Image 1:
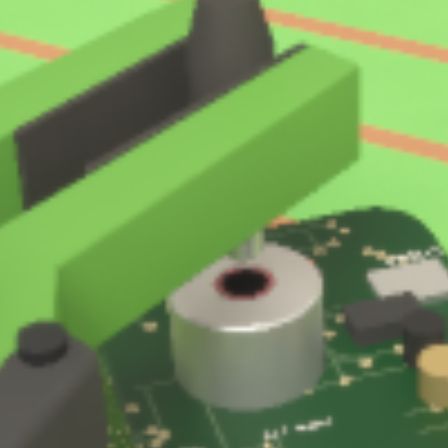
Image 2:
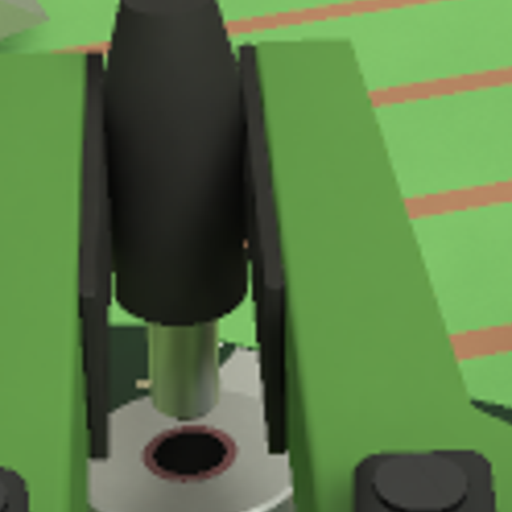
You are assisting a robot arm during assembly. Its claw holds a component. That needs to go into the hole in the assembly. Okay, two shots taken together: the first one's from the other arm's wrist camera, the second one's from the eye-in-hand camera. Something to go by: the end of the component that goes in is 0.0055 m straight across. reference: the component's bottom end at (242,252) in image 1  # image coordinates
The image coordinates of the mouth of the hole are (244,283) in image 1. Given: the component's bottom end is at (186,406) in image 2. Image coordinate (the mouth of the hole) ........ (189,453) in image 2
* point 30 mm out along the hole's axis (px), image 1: (229,65)
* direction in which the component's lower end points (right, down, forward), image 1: [0.05, 0.86, 0.51]
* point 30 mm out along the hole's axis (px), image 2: (156,117)
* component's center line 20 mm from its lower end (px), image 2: (176,186)
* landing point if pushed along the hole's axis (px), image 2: (190,453)
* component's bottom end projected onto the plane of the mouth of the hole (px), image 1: (244,283)
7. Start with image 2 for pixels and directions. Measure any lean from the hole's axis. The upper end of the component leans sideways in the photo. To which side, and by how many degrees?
Right, 2°
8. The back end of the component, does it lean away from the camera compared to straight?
No
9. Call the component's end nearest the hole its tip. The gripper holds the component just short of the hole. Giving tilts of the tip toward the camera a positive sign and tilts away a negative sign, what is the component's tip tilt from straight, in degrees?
-2°
